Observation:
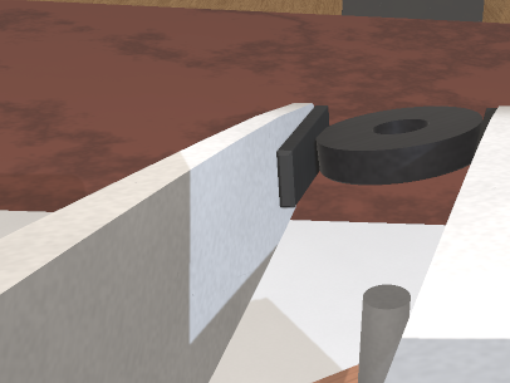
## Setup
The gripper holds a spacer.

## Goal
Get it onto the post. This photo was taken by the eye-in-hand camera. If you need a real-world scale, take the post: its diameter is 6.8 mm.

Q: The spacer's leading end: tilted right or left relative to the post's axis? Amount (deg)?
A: 10° right
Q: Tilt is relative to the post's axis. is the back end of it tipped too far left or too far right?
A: left
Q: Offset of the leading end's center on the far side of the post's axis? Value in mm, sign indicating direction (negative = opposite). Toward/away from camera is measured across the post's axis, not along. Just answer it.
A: 3
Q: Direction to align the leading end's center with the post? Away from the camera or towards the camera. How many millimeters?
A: 3 mm towards
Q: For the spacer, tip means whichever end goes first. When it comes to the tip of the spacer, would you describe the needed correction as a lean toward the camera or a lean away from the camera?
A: Away
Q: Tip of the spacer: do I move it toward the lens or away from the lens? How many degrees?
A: Away from the lens, 6°
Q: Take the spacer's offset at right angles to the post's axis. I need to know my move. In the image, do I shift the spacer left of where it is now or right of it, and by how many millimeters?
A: Left of it, 1 mm
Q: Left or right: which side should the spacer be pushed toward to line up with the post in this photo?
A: left
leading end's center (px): (403, 158)
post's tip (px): (386, 296)
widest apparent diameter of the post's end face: 48 px
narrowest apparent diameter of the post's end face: 25 px
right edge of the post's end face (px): (410, 297)
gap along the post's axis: 20 mm
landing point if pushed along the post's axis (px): (395, 285)
